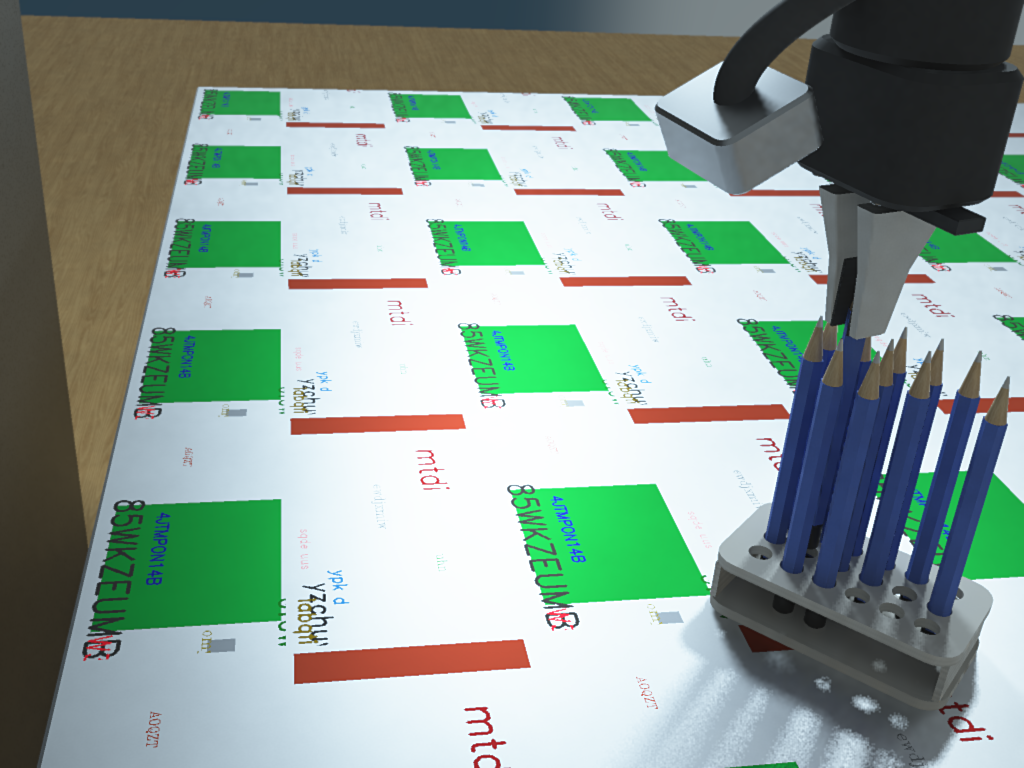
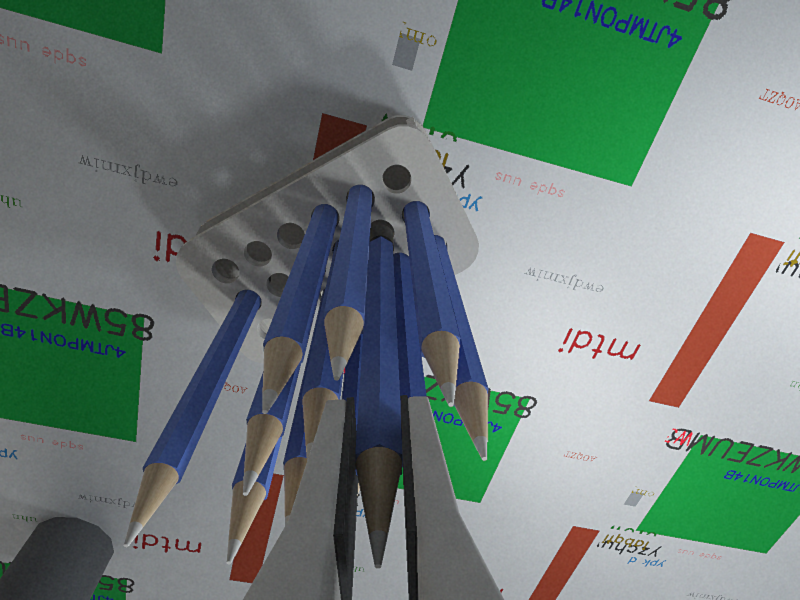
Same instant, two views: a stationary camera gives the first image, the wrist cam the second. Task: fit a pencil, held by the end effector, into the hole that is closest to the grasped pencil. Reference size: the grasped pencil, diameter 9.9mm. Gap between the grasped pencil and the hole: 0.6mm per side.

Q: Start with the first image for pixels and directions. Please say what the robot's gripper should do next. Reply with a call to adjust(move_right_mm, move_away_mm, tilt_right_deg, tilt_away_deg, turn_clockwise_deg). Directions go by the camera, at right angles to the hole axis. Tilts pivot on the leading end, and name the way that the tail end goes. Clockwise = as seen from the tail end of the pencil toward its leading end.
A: adjust(0.2, 0.0, 0, 0, 0)
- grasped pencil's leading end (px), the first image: [807, 544]
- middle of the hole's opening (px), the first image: [806, 550]
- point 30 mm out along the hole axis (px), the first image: [818, 497]
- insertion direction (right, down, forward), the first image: [-0.06, 0.88, 0.47]
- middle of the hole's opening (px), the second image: [380, 232]
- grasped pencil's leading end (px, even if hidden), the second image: [380, 235]
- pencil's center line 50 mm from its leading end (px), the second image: [380, 293]
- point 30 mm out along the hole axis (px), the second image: [380, 262]
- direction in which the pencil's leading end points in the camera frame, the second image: [-0.03, -0.45, 0.89]
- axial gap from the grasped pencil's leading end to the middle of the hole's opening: 3.5 mm
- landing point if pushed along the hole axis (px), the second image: [380, 232]
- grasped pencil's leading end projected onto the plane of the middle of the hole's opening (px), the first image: [805, 550]
